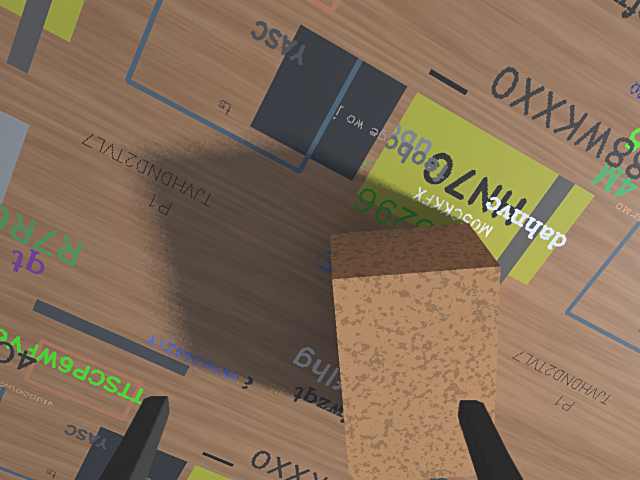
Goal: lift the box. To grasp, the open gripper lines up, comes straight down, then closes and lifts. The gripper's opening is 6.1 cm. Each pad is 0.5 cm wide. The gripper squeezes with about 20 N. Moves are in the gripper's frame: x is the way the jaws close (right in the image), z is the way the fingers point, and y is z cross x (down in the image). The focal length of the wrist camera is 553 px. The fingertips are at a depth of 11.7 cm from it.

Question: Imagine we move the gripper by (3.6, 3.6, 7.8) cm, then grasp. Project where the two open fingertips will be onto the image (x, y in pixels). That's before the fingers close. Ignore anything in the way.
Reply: (330, 348) and (496, 350)

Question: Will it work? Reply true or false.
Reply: true

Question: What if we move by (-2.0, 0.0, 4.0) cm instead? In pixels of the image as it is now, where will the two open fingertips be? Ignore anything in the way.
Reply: (133, 310) and (354, 314)

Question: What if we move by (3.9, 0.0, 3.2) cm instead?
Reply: (346, 329) and (577, 332)

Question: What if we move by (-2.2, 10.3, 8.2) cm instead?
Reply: (187, 478) and (334, 479)

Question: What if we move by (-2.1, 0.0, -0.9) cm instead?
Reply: (50, 434) and (364, 438)

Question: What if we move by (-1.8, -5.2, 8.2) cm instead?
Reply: (161, 97) and (357, 101)

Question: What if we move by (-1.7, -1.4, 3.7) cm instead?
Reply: (136, 270) and (367, 273)

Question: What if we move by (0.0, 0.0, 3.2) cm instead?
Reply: (199, 325) and (430, 328)
